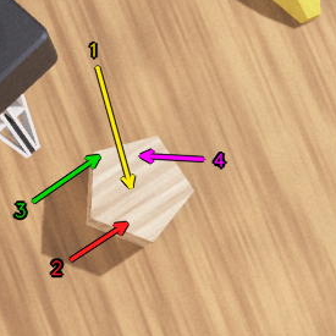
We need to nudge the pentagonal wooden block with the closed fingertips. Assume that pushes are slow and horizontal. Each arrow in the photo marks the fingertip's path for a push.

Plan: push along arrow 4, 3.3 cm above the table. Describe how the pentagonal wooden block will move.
It slides, and turns counterclockwise by about 35° (seen from above).

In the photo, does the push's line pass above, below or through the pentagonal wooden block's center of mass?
Above it

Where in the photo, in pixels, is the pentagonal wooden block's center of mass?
(134, 192)
